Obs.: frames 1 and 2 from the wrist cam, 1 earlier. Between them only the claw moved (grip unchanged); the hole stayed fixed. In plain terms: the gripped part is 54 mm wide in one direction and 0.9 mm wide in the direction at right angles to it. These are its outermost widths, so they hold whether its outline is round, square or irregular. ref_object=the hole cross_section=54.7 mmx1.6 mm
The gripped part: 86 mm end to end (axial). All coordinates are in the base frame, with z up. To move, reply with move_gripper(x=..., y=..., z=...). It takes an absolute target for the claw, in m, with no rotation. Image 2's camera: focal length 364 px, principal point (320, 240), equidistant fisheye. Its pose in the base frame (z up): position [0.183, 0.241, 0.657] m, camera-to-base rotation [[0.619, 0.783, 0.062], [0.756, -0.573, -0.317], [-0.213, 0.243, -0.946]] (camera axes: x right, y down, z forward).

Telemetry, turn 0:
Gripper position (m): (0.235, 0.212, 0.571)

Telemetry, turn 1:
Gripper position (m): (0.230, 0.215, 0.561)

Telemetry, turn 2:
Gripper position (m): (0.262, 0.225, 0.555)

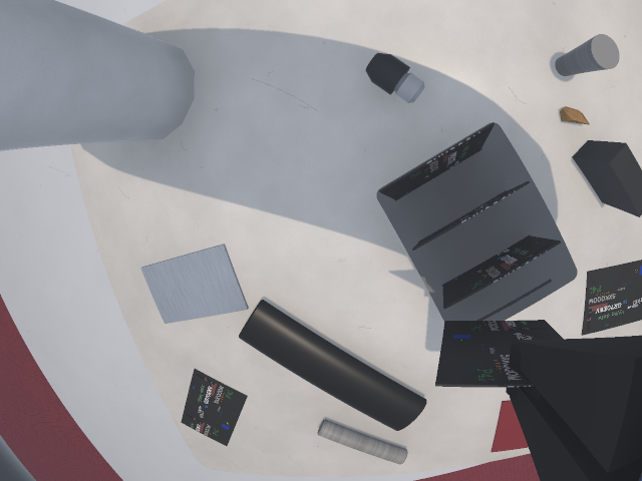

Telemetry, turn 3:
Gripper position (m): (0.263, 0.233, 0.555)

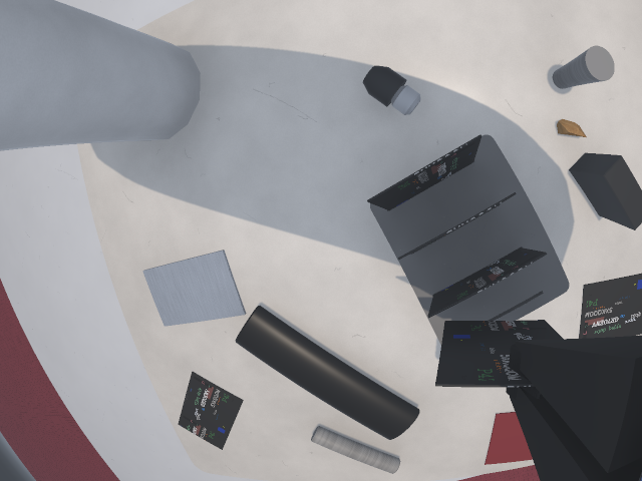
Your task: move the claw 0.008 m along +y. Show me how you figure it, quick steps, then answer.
Now at (0.263, 0.233, 0.555)
Move by (0.000, 0.008, 0.000)
x: 0.263 + 0.000 = 0.263
y: 0.233 + 0.008 = 0.241
z: 0.555 + 0.000 = 0.555
Answer: move_gripper(x=0.263, y=0.241, z=0.555)

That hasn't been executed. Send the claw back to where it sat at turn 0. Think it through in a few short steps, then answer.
Now at (0.263, 0.233, 0.555)
Move by (-0.028, -0.021, 0.016)
x: 0.263 - 0.028 = 0.235
y: 0.233 - 0.021 = 0.212
z: 0.555 + 0.016 = 0.571
Answer: move_gripper(x=0.235, y=0.212, z=0.571)
